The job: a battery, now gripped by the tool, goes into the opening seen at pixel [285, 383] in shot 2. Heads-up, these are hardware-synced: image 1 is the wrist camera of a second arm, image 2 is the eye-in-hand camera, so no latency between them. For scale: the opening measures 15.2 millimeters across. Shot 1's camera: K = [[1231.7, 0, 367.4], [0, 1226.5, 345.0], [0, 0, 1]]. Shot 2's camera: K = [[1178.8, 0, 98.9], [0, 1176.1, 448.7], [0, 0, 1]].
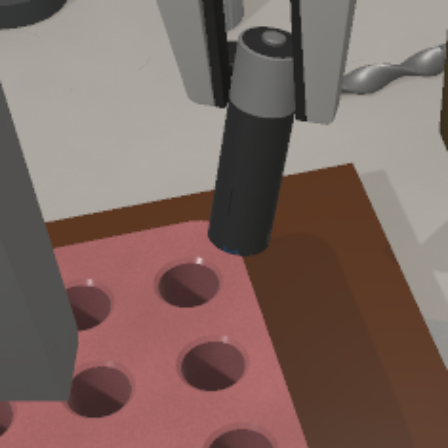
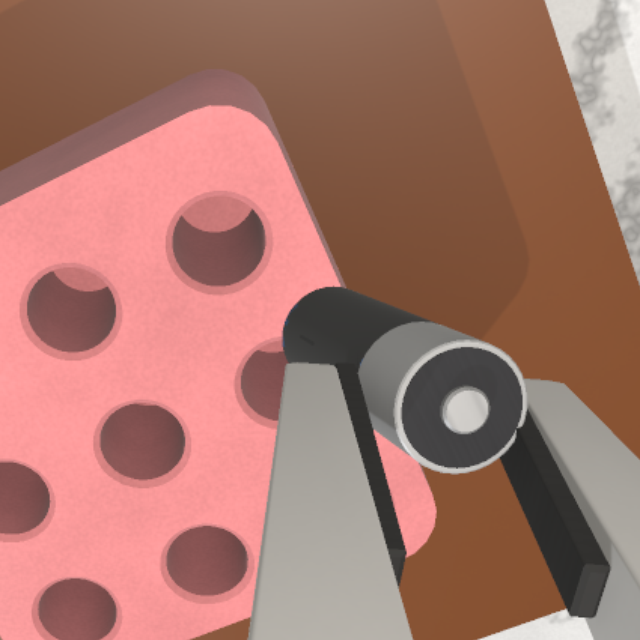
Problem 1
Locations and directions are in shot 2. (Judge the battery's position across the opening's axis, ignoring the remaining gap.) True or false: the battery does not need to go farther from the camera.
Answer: False
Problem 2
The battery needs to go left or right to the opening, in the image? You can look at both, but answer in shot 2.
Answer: Left
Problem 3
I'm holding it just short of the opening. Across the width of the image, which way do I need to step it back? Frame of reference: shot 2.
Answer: To the left.
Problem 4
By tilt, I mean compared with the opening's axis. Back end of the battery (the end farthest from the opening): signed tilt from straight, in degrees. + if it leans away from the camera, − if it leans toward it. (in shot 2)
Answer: -9°
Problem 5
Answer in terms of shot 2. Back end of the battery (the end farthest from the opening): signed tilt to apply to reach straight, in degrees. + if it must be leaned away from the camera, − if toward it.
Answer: 9°
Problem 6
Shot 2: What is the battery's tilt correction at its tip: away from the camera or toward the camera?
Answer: The tip needs 9° toward the camera.
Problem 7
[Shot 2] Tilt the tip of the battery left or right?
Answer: Right
